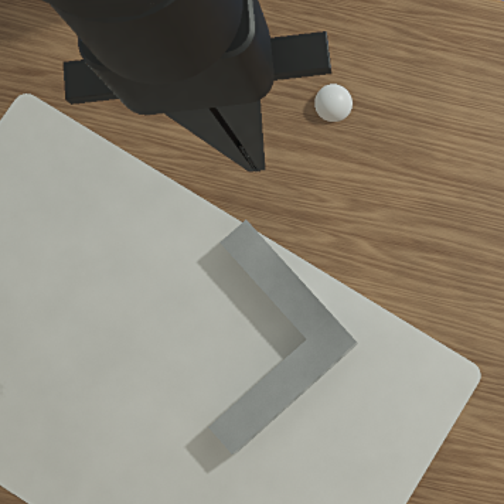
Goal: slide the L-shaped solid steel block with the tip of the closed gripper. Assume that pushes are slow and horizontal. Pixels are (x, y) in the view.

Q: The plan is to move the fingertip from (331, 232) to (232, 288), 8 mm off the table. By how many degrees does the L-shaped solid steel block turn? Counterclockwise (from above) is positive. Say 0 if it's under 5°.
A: 30
